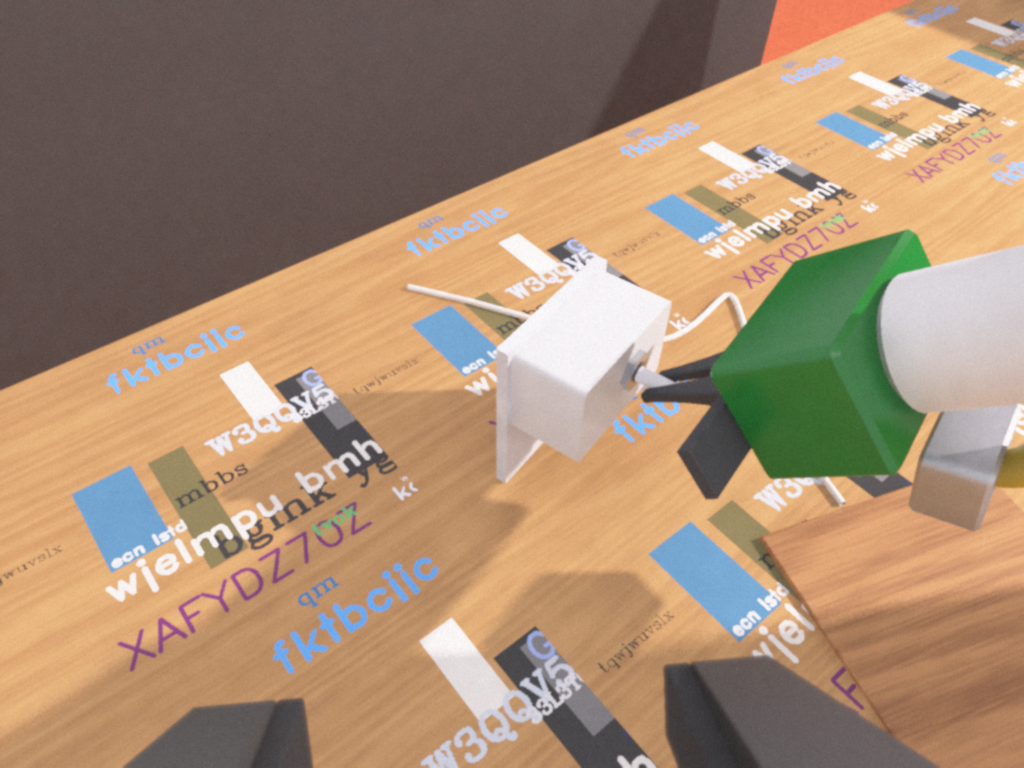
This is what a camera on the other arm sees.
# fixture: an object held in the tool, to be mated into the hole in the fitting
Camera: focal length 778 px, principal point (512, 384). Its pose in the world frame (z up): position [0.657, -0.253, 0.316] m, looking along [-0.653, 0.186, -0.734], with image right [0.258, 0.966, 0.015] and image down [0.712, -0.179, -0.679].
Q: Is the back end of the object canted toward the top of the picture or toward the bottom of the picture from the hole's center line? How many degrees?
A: 0 deg
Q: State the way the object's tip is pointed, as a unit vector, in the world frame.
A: [-0.78, -0.63, 0.00]
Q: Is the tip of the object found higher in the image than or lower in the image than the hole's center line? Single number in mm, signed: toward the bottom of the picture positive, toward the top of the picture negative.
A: 0.3
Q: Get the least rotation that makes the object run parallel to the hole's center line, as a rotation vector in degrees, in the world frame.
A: [0, 0, 0]
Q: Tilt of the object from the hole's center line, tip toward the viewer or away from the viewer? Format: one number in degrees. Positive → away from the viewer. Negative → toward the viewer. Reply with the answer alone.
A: 0
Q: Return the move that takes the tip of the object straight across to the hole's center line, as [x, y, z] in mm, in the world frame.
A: [-0.3, 0.3, 0.0]
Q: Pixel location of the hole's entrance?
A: (637, 372)
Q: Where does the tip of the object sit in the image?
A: (639, 373)
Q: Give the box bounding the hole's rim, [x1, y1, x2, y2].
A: [632, 362, 642, 381]
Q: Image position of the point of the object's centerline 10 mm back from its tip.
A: (659, 383)
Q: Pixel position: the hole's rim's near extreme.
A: (635, 370)
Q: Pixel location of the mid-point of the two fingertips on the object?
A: (652, 386)
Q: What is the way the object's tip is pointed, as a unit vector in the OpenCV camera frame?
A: [-0.81, -0.44, 0.39]
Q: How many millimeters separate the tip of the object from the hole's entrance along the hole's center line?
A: 1.0 mm
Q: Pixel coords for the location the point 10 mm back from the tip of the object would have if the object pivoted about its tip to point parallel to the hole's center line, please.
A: (659, 383)
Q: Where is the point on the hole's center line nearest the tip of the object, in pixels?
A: (639, 373)
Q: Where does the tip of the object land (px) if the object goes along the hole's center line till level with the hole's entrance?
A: (637, 372)
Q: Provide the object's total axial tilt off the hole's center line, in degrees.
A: 0 deg
